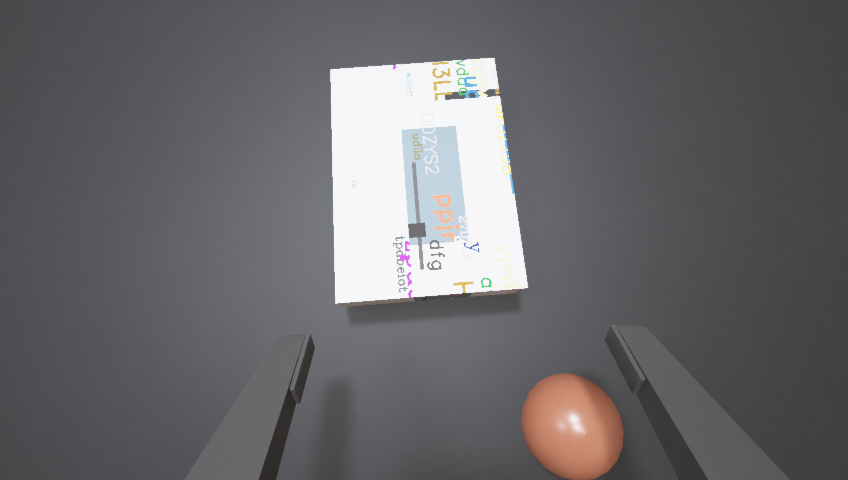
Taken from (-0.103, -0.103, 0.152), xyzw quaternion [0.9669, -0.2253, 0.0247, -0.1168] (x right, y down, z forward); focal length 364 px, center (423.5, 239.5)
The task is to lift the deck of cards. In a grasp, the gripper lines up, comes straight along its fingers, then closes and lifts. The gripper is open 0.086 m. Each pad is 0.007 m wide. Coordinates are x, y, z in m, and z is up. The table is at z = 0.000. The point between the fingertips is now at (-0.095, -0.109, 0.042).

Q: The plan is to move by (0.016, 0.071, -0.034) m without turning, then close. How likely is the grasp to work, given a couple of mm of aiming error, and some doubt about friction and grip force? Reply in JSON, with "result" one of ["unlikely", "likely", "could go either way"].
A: {"result": "likely"}

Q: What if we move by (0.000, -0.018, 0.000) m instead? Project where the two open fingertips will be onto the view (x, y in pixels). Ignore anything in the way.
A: (336, 399) and (642, 390)

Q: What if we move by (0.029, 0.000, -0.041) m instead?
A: (408, 304) and (618, 298)

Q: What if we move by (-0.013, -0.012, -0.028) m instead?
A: (315, 384) and (555, 377)
